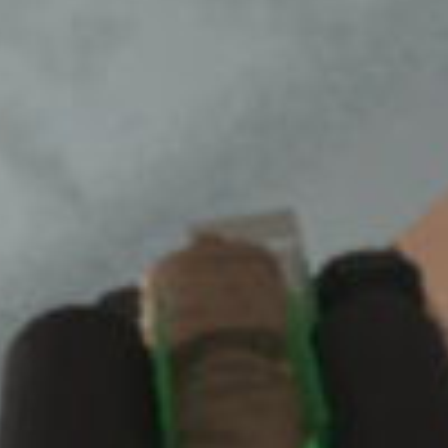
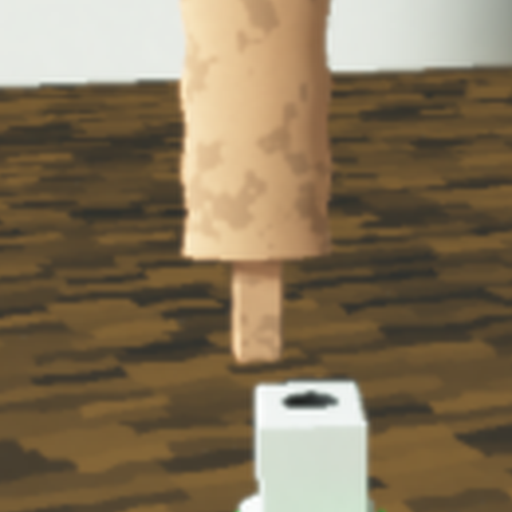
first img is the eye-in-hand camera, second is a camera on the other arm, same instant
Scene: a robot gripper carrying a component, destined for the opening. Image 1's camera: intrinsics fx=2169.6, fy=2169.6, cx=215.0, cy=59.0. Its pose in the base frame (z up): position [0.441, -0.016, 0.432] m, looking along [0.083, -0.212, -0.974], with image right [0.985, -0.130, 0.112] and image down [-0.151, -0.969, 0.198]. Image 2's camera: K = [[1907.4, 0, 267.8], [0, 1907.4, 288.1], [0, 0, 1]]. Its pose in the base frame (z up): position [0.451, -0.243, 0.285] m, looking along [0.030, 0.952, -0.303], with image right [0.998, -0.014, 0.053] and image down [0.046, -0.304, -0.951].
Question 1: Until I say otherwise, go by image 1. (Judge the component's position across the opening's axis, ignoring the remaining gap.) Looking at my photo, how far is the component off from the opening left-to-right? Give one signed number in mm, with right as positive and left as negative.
-4 mm
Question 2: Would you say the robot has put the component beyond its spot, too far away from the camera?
No
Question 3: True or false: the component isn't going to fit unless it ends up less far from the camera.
False
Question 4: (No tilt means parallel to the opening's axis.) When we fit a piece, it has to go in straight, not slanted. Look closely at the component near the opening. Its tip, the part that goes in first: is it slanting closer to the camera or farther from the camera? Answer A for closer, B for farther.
B
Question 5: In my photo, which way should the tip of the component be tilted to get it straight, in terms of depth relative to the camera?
Toward the camera
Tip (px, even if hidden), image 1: (206, 253)
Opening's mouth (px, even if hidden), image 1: (261, 338)
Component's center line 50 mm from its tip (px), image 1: (230, 385)
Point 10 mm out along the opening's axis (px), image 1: (268, 375)
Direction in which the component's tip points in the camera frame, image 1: [-0.04, -0.11, 0.99]
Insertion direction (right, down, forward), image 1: [-0.05, -0.23, 0.97]
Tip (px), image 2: (259, 358)
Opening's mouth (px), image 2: (310, 401)
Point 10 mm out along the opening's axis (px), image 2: (309, 291)
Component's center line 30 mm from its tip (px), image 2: (255, 24)
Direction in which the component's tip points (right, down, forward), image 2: [0.01, 0.98, 0.21]
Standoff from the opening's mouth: 0 mm
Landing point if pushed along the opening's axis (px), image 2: (259, 361)
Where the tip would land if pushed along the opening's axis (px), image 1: (206, 252)
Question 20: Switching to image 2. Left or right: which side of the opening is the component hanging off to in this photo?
left
